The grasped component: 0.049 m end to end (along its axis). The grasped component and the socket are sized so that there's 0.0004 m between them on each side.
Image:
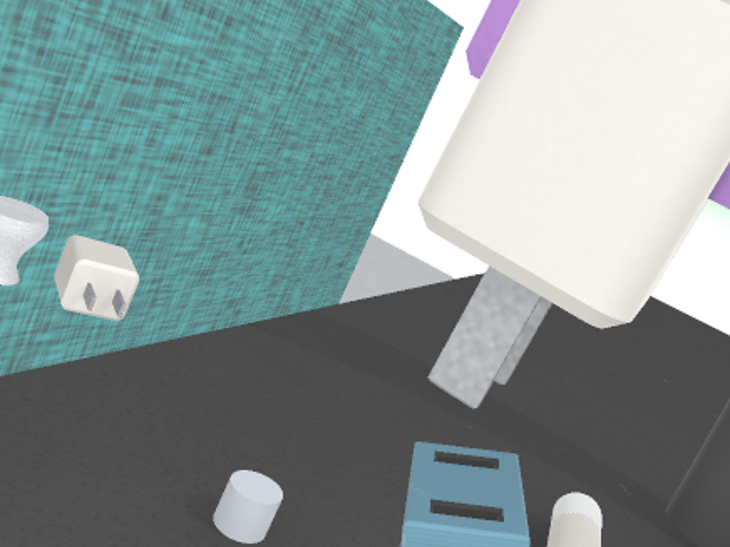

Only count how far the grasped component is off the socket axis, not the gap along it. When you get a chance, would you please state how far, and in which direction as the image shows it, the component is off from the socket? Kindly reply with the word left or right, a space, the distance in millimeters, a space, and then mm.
left 1 mm
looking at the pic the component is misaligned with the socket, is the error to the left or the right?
to the left
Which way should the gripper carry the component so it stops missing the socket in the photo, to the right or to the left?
It should carry it to the right.
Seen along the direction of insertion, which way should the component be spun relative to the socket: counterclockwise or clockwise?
It should be spun counterclockwise.
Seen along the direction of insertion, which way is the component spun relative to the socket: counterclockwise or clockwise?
It's spun clockwise.
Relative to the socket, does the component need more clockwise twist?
No.
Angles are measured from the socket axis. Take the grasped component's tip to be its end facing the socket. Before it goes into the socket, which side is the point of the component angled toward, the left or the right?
It's angled toward the left.
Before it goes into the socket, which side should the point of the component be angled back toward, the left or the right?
It should be angled back toward the right.
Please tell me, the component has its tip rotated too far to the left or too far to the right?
Too far to the left.
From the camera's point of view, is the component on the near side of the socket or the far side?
The far side.
